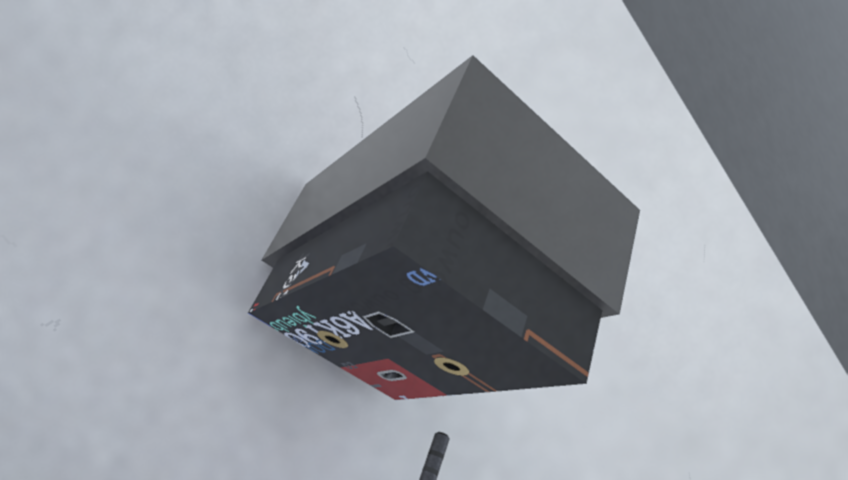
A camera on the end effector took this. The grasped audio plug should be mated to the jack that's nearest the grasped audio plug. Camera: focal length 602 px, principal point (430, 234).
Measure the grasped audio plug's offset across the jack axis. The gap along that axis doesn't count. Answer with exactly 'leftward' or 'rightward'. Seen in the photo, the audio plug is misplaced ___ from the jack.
rightward

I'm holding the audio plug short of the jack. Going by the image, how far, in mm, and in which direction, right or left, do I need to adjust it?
3.0 mm, left

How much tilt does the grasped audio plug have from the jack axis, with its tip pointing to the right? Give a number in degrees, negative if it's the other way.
0
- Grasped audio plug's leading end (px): (443, 434)
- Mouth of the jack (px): (451, 366)
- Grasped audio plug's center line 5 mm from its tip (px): (435, 456)
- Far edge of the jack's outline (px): (450, 369)
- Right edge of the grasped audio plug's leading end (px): (448, 436)
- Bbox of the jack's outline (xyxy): [442, 362, 460, 370]
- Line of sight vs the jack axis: 70 degrees
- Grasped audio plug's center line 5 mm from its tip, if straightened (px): (435, 456)
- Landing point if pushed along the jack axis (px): (464, 370)
